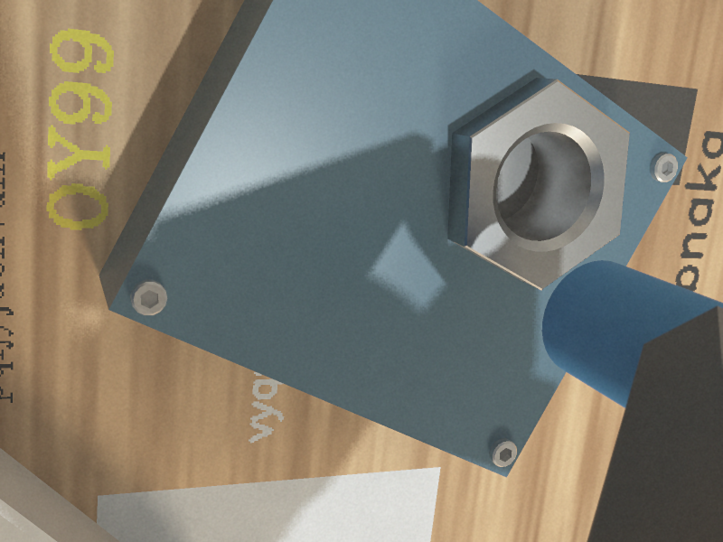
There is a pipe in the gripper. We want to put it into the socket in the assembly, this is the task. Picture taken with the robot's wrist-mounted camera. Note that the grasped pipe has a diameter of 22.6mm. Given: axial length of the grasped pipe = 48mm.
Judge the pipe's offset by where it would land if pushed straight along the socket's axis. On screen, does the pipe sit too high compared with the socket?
No

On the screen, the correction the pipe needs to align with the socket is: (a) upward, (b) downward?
(a) upward

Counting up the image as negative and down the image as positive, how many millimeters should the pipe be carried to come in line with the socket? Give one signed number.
-21.1 mm
